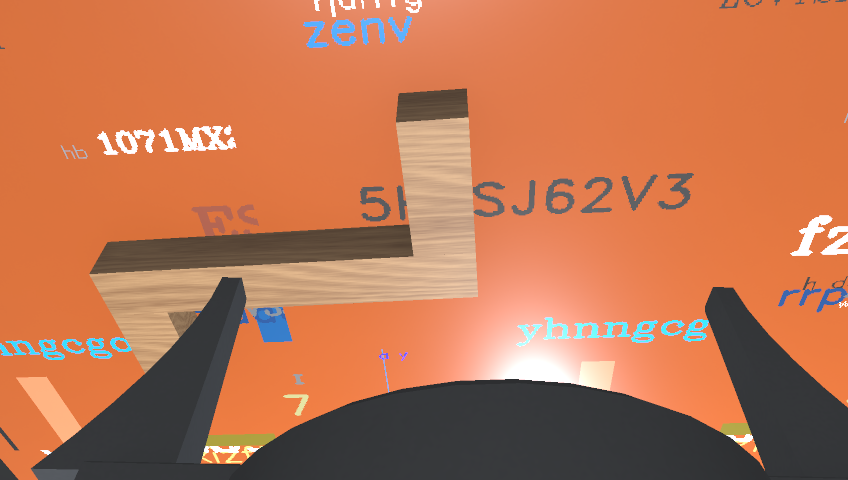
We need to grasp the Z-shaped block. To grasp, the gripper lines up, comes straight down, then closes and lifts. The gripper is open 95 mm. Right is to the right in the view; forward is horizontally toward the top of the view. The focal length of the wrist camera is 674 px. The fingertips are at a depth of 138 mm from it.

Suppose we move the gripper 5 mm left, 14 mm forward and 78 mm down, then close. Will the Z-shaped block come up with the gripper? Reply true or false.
false

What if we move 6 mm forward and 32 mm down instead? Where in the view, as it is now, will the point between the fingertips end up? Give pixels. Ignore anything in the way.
[471, 178]

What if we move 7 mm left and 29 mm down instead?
[439, 204]

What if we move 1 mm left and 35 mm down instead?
[467, 191]

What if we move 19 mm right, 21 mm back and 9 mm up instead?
[562, 394]

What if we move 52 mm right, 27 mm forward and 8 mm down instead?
[758, 165]

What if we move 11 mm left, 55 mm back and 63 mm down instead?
[426, 273]

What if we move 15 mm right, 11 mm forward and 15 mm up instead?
[566, 308]
